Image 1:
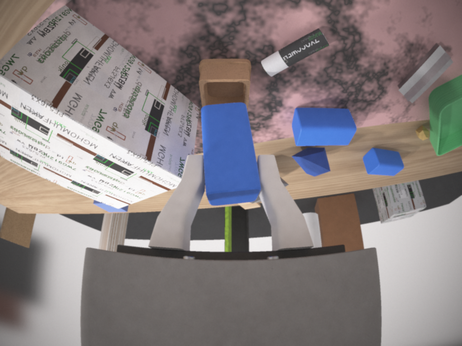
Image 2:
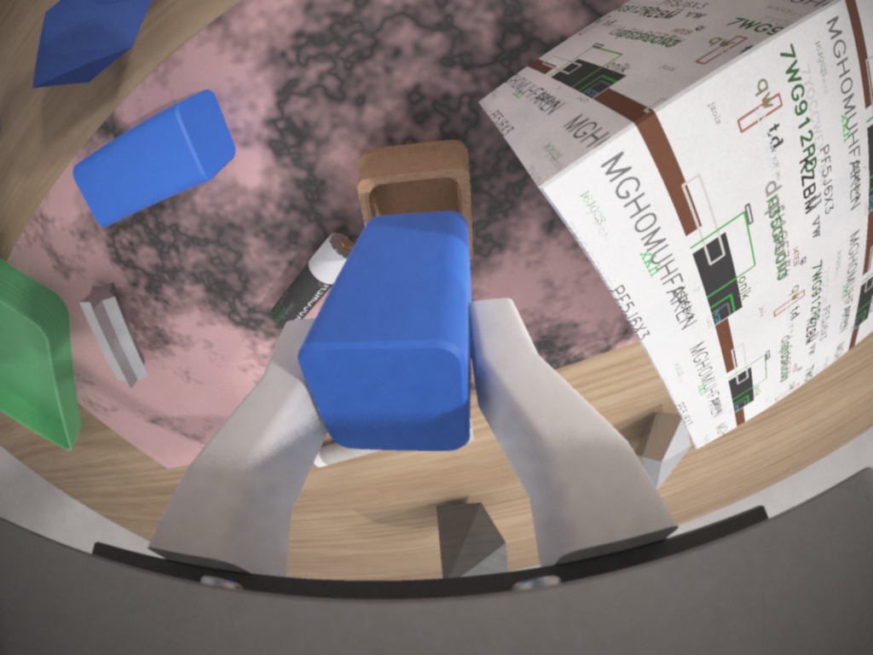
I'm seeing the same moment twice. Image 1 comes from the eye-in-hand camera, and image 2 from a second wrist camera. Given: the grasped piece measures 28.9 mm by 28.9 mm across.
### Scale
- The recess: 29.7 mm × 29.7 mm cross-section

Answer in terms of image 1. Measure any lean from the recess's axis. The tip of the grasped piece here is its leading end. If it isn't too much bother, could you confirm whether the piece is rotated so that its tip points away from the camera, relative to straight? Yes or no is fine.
No
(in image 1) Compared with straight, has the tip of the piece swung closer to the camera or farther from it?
closer
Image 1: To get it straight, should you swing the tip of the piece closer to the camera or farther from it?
farther
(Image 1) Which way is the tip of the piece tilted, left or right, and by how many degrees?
Left, 7 degrees
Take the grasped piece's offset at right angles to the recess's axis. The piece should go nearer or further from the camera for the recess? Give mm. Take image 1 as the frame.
Further, 1.1 mm.
